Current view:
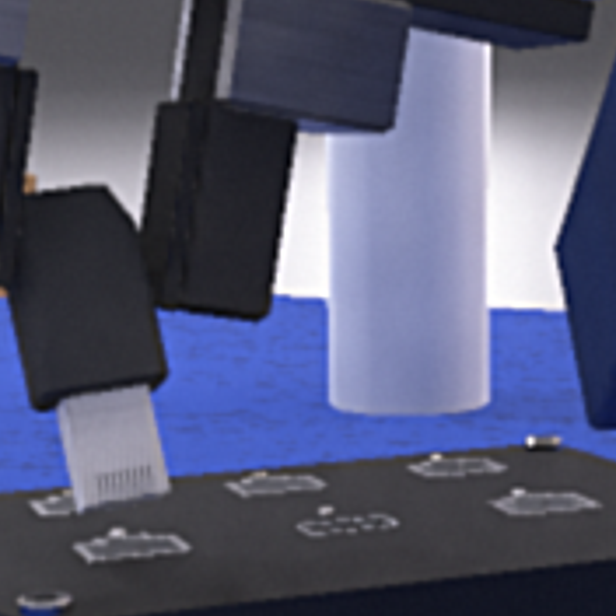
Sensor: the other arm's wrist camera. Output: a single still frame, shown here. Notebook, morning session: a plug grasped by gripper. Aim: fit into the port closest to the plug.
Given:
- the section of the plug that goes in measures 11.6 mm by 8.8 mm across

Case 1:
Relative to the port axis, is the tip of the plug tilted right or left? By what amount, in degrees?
10° right
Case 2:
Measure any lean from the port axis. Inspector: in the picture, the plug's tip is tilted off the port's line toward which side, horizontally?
Right
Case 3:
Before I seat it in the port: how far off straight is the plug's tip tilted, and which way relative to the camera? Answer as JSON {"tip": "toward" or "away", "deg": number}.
{"tip": "toward", "deg": 19}
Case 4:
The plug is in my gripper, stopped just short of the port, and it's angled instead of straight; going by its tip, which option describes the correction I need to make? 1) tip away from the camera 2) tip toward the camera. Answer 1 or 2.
1
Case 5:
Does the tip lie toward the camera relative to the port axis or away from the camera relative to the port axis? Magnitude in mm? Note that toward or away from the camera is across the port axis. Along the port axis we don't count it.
1 mm toward
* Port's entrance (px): [132, 547]
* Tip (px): [124, 502]
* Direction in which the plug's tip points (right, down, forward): [0.22, 0.97, -0.10]
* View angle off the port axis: 76°
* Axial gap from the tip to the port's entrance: 6 mm
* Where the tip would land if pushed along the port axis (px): [126, 549]
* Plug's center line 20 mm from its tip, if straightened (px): [117, 355]
